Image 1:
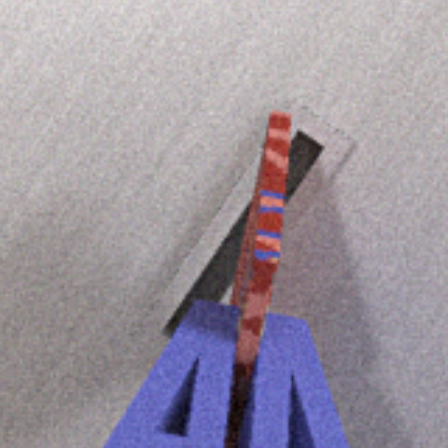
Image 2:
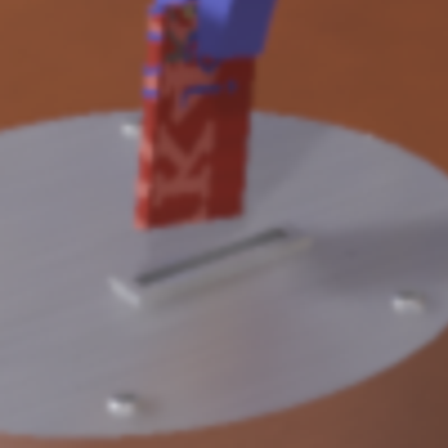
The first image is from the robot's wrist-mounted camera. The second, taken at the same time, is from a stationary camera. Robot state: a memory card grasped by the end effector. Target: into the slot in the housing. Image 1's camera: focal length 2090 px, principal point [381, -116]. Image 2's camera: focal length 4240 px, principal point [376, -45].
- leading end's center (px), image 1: [258, 220]
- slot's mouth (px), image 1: [243, 239]
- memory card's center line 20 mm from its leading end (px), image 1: [247, 315]
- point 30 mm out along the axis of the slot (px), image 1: [226, 277]
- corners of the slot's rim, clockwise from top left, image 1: [298, 129], [325, 147], [186, 350], [160, 332]
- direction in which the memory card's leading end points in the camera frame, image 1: [-0.01, -0.28, 0.96]
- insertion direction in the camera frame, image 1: [-0.02, 0.06, 1.00]
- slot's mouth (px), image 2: [211, 256]
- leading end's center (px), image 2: [189, 222]
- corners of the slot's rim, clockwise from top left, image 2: [130, 278], [278, 227], [290, 235], [142, 286]
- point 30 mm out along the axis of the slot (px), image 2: [197, 68]
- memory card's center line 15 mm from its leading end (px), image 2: [197, 119]
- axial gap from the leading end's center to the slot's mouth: 0.65 cm
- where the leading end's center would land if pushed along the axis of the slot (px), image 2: [192, 263]
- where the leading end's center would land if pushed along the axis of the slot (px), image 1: [260, 213]
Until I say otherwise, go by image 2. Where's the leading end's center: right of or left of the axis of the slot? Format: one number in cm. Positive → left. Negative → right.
0.28
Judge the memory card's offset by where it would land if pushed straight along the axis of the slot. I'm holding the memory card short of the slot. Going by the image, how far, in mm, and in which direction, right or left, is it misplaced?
2.8 mm, left
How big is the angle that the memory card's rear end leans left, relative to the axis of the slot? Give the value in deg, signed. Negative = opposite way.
-9
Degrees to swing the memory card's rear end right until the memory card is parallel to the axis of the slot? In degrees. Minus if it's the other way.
-9
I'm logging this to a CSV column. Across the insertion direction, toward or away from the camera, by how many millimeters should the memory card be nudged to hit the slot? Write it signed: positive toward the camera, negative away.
-1.6
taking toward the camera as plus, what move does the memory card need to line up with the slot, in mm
-1.6 mm
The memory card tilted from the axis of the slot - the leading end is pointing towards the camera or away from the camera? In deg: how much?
18 degrees towards
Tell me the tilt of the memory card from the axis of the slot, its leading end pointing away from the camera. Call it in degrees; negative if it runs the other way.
-18
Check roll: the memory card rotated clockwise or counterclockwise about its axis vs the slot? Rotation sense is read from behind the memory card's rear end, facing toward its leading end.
counterclockwise
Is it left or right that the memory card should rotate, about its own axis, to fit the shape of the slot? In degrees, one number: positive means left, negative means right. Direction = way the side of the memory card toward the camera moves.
22
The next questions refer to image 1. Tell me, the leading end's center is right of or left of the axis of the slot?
right
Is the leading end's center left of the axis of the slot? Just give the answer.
no
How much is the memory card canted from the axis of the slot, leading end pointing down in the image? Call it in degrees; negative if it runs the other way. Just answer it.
-20
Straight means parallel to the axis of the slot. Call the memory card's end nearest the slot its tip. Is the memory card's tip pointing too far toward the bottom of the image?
No
